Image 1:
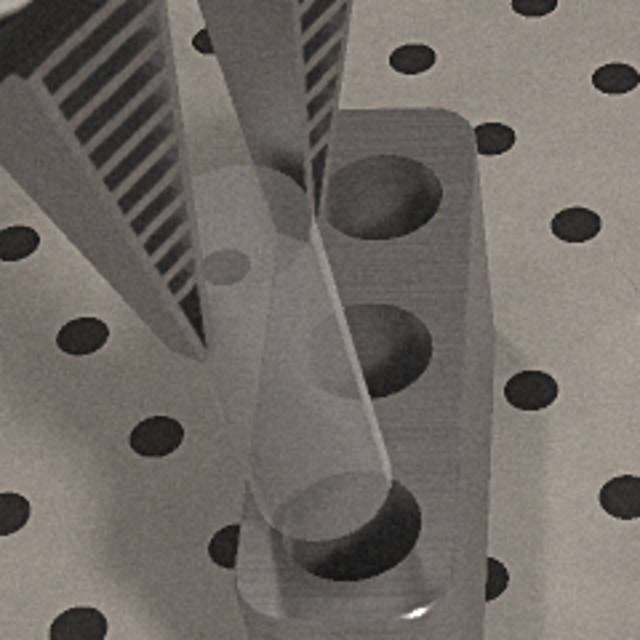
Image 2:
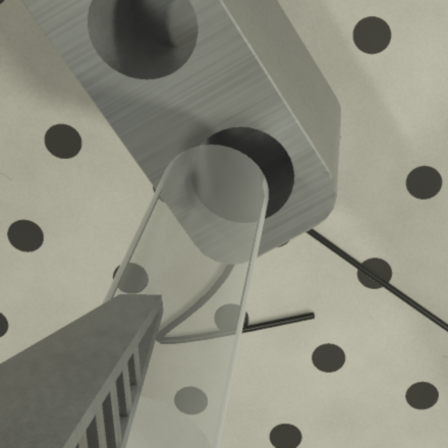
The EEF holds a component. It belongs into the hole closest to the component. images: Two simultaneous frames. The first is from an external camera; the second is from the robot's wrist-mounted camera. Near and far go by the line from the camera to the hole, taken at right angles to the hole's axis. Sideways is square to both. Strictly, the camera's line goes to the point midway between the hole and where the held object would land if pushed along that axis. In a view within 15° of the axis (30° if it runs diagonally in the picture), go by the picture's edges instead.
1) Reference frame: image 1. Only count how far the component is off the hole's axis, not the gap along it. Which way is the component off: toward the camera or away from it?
Away from the camera, 3.4 mm.
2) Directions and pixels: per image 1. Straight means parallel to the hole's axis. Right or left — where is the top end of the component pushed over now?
It is pushed over to the left.
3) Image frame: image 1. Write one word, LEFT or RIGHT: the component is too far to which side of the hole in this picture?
LEFT
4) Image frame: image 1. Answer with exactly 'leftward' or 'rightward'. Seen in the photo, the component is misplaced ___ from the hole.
leftward
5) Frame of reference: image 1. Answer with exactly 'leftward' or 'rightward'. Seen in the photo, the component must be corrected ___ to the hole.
rightward
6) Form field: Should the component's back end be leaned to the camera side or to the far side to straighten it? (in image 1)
The back end should be leaned 5° to the far side.
